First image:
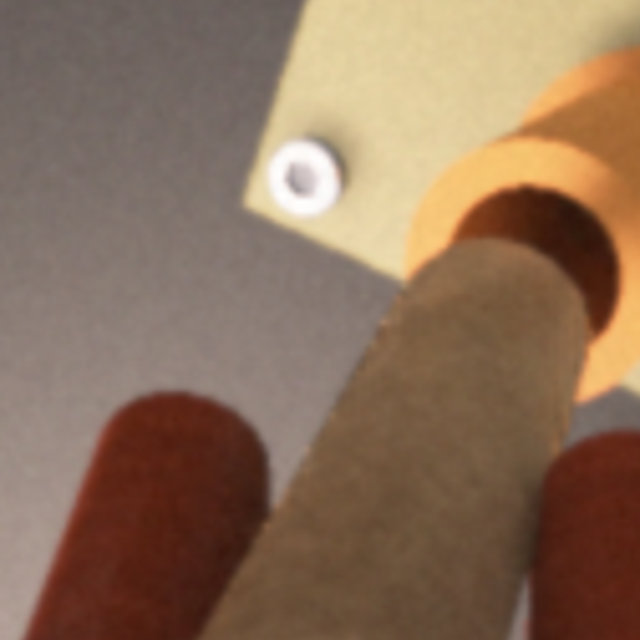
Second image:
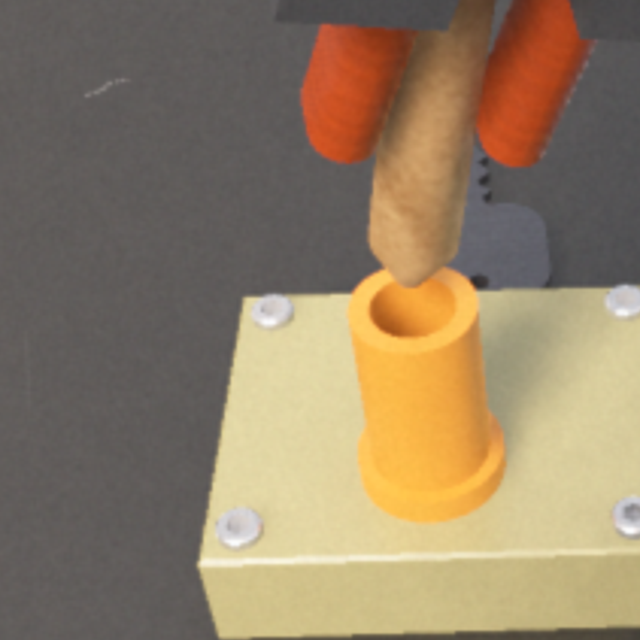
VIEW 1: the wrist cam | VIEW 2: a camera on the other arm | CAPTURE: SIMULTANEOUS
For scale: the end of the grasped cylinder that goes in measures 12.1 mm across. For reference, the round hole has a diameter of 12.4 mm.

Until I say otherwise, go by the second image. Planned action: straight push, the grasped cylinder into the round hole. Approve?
No. Swing the grasped cylinder's back end 10° to the left and 3° further from the camera, pivoting on its leading end. Then slide it straight in.
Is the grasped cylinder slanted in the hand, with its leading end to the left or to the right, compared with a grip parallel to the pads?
right
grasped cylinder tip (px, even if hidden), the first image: x=507, y=294
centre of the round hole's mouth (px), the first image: x=531, y=276
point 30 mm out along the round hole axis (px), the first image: x=367, y=406
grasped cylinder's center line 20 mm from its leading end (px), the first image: x=455, y=418
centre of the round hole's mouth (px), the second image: x=412, y=307
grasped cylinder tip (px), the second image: x=409, y=277
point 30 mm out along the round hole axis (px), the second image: x=390, y=138
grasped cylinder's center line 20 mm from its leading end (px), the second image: x=422, y=169
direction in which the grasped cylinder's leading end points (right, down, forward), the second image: [-0.18, 0.67, 0.72]
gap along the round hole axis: 5.5 mm
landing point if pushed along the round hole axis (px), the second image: x=412, y=306
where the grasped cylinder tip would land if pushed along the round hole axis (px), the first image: x=532, y=275
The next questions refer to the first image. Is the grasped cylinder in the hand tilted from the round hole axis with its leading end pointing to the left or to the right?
left
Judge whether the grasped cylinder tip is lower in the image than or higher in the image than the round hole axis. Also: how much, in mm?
0.1 mm higher
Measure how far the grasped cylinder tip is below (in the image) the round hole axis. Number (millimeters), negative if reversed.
-0.1
